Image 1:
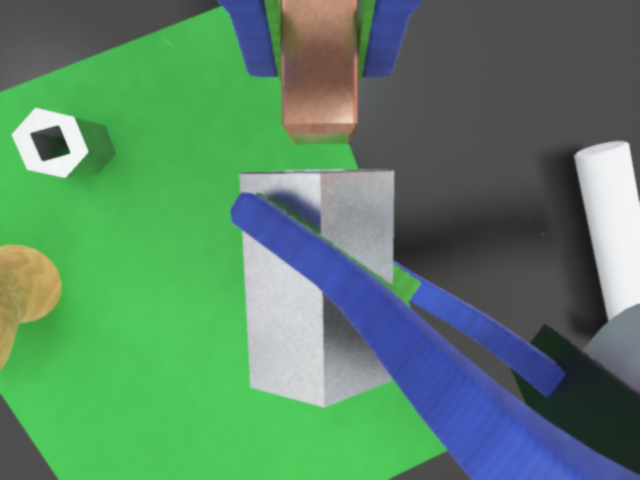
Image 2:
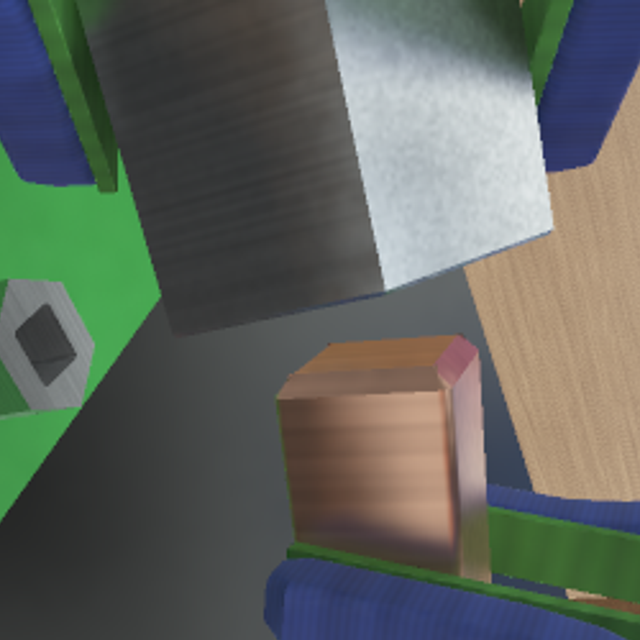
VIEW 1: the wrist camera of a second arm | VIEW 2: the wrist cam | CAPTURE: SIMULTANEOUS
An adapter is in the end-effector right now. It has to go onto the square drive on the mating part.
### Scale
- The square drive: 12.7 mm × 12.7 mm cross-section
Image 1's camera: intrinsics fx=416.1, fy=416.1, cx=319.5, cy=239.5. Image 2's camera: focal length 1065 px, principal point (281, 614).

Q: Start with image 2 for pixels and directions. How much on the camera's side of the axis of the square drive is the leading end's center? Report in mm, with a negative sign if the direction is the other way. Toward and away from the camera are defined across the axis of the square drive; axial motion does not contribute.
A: -1.6

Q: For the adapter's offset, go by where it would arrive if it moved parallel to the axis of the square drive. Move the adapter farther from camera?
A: No

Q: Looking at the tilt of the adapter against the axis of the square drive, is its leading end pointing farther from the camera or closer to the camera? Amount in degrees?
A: closer, 1 degree

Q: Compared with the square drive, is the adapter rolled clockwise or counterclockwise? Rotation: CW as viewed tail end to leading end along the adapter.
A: clockwise
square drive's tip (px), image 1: (320, 139)
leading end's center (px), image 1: (315, 170)
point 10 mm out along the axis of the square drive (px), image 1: (321, 195)
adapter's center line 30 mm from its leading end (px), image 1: (318, 323)
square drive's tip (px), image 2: (378, 353)
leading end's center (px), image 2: (345, 278)
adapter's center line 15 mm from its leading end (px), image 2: (295, 52)
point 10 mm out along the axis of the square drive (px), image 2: (364, 208)
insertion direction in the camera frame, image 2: [0.13, 0.90, 0.41]
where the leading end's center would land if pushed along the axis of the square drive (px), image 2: (353, 352)
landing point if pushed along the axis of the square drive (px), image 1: (315, 141)

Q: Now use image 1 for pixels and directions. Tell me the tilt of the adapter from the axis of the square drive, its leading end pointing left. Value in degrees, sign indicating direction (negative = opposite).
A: 1

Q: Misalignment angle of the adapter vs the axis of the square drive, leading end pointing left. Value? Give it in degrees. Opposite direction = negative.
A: 1

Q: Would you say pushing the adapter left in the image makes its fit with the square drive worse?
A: Yes

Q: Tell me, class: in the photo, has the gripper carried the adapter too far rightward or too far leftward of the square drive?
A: It has carried it too far leftward.

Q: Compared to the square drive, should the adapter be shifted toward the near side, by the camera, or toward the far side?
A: Toward the near side, 2.2 mm.
